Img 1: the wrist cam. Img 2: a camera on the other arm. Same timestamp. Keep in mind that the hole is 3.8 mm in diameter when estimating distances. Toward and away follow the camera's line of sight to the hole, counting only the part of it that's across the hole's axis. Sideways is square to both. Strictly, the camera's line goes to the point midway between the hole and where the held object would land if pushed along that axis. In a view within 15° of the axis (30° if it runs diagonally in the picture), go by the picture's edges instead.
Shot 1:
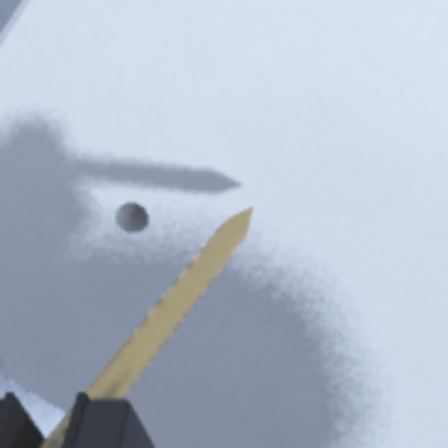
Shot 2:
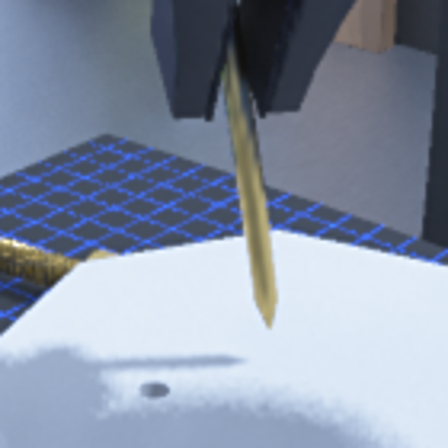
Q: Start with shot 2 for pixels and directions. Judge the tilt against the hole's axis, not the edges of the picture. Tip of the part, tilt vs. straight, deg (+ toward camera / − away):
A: -7°
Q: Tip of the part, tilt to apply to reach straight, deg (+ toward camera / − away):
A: 7°
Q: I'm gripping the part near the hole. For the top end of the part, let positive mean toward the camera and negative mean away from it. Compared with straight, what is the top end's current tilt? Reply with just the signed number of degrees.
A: 7
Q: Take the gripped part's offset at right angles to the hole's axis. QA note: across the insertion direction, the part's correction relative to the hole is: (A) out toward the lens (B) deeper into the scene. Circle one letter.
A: A
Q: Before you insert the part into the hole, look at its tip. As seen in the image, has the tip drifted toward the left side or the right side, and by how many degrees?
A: The right side, 9 degrees
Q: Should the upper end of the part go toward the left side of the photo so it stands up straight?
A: No
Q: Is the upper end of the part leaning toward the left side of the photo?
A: Yes
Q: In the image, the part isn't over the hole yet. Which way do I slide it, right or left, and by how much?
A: Left, 14 mm
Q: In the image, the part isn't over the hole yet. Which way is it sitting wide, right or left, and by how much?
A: Right, 14 mm
